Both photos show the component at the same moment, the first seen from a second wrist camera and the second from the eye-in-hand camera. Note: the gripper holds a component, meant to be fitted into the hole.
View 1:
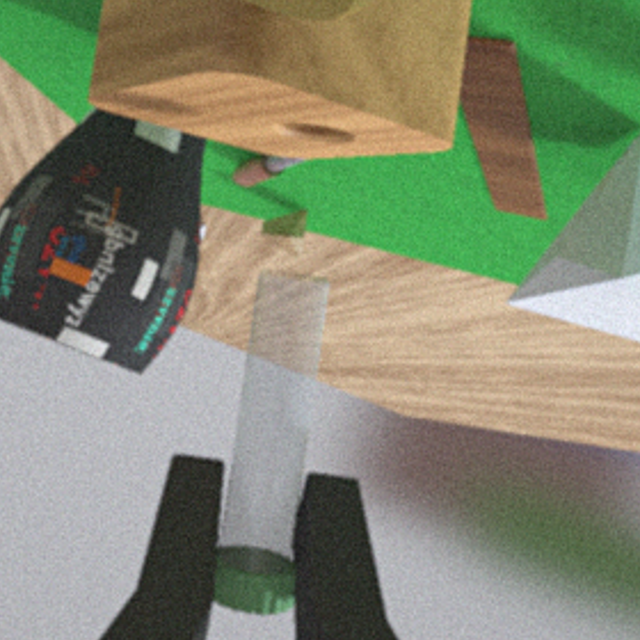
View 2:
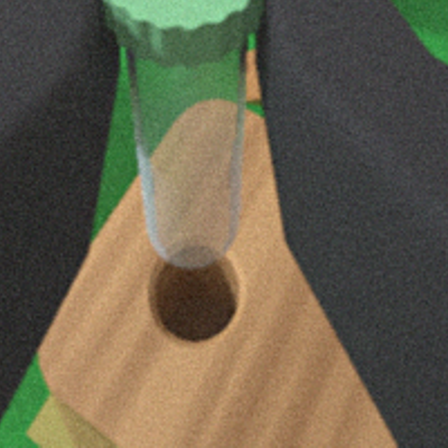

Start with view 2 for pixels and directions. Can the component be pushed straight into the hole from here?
Yes. It's lined up and straight, so slide it straight in.
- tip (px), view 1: (294, 273)
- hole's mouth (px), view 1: (313, 133)
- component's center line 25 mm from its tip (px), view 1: (274, 412)
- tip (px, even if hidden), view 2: (193, 219)
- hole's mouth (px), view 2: (197, 289)
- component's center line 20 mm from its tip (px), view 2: (190, 149)
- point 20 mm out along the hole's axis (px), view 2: (195, 236)
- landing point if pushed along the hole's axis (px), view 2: (195, 290)
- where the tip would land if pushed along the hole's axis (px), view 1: (314, 133)
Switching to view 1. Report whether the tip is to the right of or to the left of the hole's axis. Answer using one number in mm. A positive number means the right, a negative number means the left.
0.3
